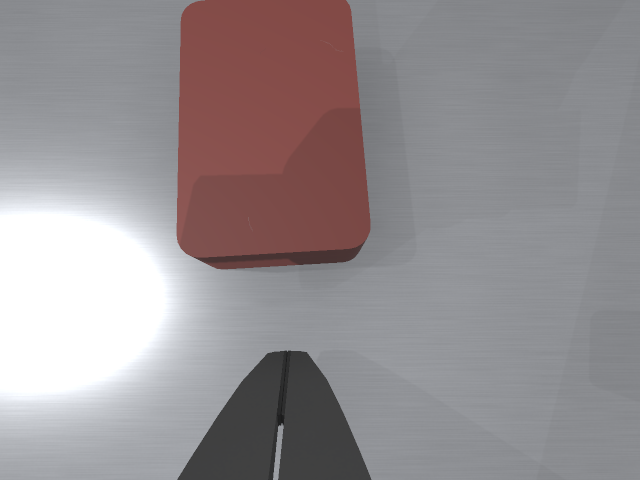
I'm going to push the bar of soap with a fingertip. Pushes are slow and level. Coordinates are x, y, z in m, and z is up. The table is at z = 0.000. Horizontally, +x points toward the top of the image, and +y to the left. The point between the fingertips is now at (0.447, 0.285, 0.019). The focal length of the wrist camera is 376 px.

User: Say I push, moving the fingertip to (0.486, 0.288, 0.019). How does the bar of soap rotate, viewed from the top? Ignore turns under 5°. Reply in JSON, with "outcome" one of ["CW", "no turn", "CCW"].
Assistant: {"outcome": "no turn"}
